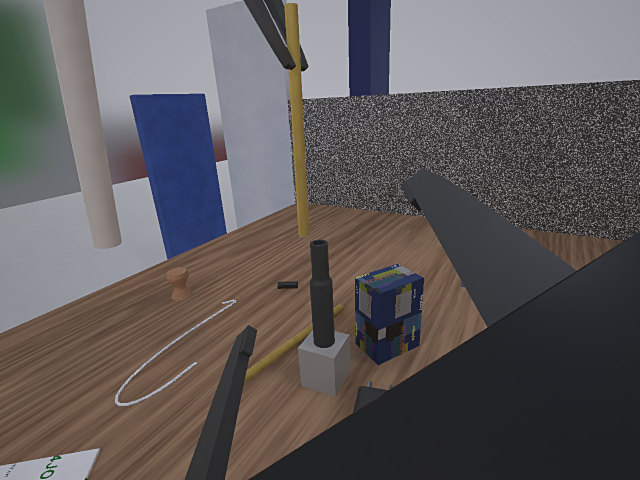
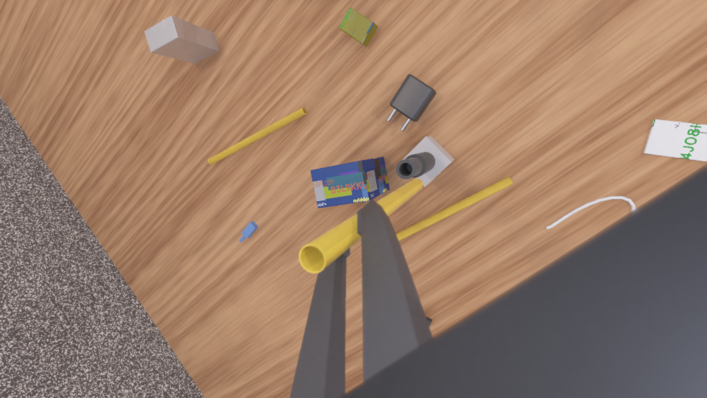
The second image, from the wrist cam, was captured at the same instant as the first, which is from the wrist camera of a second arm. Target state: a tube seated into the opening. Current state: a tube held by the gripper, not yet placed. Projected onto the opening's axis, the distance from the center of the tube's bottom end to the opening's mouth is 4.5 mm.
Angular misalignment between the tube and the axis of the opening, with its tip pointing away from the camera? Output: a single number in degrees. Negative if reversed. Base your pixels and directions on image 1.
-1
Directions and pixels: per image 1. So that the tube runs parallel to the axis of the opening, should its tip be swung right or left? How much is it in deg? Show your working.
Tip at [304, 235]
50 mm back along its center line: [300, 175]
If it were straight, that would be at [300, 175]
The difference has a component of 0.8 px right
At about 1.28 px/mm, that's 0.8 / 1.28 = 0.6 mm
Its back end leans asin(0.6 / 50) = 1° that way, so its tip points left
Answer: right, 1°
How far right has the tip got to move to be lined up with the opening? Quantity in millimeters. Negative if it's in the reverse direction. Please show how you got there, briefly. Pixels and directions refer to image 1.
Tip at [304, 235], opening at [318, 242]
Gap along the axis ≈ 4.5 mm
Pushed straight in, it lands at [304, 240]
Its miss has a component of 14.1 px left
Scale that way ≈ 1.21 px/mm
Offset = 14.1 / 1.21 = 11.7 mm
Answer: 11.7
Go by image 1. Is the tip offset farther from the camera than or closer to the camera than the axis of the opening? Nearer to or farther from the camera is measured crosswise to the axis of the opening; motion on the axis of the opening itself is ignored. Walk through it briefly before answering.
Image 1: tip at [304, 235], opening at [318, 242]
Image 2: tip at [416, 184], opening at [405, 169]
Let g be the gap along the axis, d the offset away from image 1's camera, and s the offset to the right in image 1
s ≈ -11.7 mm
In image 1 it looks 6.8 mm out along the axis: 0.93 g + 0.37 d + 0.01 s = 6.8
In image 2 it looks 13.0 mm across the axis (down is positive): 0.79 d - 0.62 s = 13.0
Solving: g = 4.5 mm, d = 7.3 mm
Answer: farther
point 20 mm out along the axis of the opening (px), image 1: [317, 219]
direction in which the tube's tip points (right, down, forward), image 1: [0.04, 0.93, 0.35]
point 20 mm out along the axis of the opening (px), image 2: [399, 171]
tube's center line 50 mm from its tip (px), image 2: [400, 195]
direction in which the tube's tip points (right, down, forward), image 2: [0.36, -0.17, 0.92]
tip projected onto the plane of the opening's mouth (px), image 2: [417, 183]
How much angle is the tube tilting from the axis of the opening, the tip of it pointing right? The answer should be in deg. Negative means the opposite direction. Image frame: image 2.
1
